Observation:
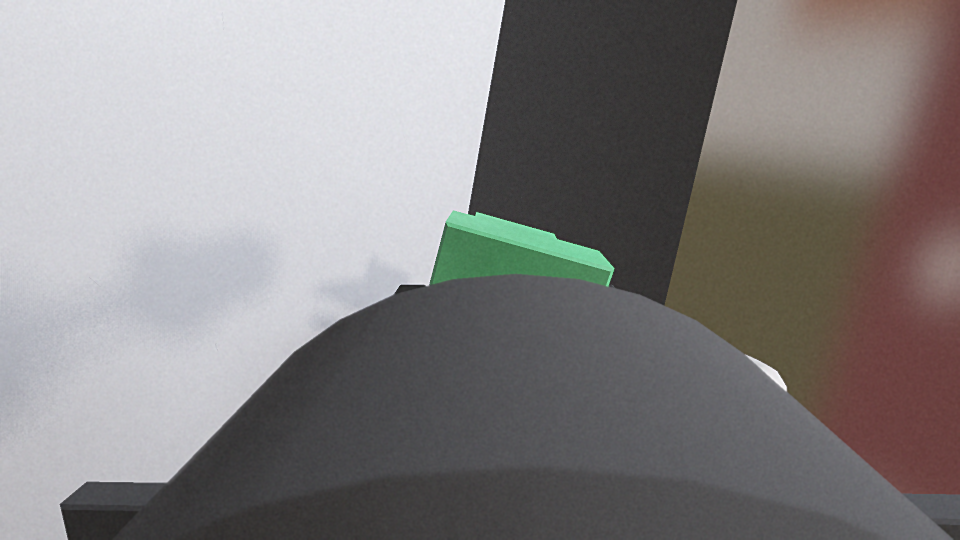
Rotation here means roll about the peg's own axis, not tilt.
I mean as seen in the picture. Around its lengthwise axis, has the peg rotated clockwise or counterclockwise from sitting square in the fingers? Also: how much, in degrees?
16° clockwise

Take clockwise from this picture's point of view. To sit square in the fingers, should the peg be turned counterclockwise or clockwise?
Counterclockwise

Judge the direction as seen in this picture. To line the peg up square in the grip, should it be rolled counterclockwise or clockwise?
Counterclockwise
